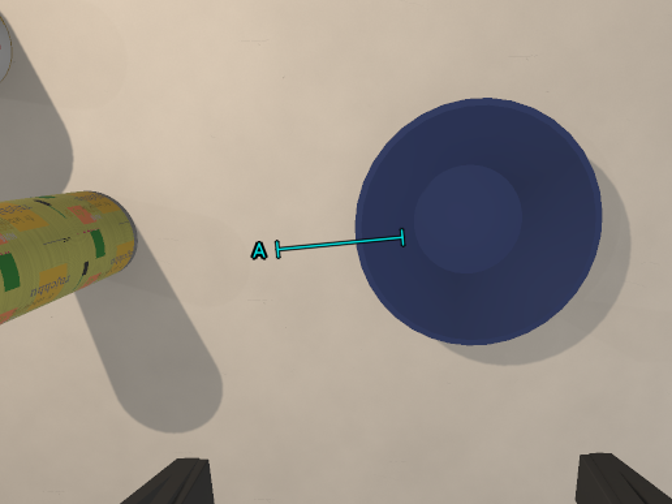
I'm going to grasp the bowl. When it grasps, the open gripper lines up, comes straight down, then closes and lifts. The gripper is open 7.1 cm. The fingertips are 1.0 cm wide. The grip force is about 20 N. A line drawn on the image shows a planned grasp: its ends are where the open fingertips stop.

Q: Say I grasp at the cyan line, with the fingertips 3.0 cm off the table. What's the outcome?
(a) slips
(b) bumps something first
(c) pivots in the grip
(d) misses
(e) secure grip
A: c
